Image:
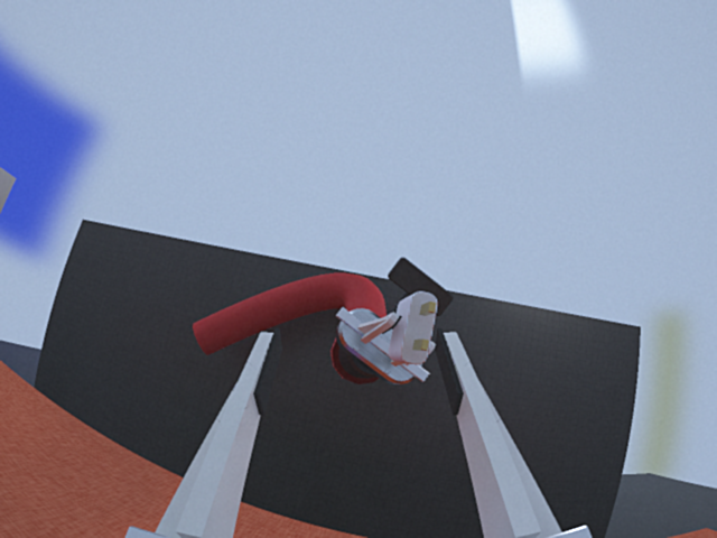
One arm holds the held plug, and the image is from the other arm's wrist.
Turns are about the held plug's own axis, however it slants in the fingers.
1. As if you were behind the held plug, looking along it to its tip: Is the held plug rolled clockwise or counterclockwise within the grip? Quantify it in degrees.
25° clockwise
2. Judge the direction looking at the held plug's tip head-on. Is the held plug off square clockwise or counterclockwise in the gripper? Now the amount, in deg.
25° counterclockwise
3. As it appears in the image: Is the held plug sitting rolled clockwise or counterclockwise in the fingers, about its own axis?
counterclockwise
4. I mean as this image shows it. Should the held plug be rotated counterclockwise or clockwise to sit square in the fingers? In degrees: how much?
25° clockwise
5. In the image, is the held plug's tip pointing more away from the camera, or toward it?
toward
